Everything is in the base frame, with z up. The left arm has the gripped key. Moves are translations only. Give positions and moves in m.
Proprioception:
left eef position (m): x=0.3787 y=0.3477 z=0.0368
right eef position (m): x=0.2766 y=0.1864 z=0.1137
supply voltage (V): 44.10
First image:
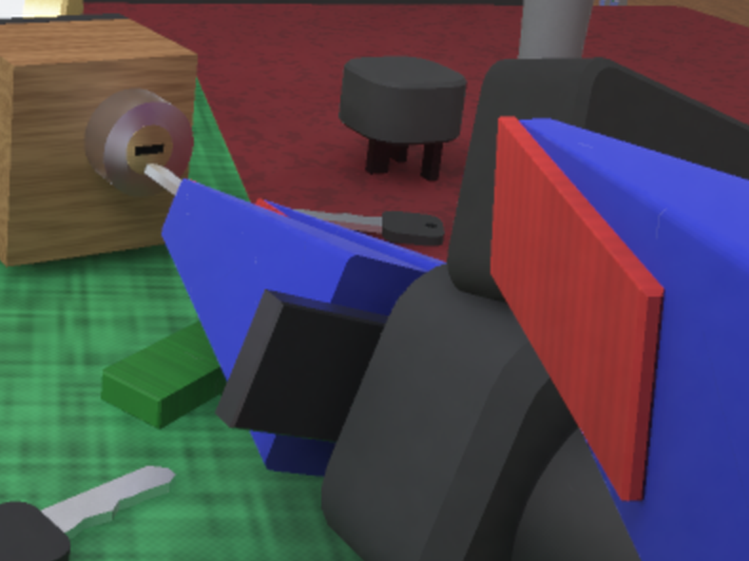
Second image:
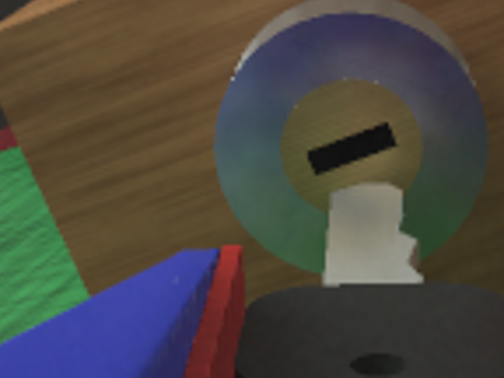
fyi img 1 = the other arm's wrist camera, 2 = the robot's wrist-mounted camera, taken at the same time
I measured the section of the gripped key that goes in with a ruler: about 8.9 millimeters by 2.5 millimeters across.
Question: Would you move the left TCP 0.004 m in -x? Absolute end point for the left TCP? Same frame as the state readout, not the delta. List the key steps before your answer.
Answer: Now at x=0.3787 y=0.3477 z=0.0368
Move by x=-0.0040 y=0.0000 z=0.0000
x: 0.3787 - 0.0040 = 0.3747
y: 0.3477 + 0.0000 = 0.3477
z: 0.0368 + 0.0000 = 0.0368
Answer: x=0.3747 y=0.3477 z=0.0368
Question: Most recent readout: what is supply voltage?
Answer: 44.10 V
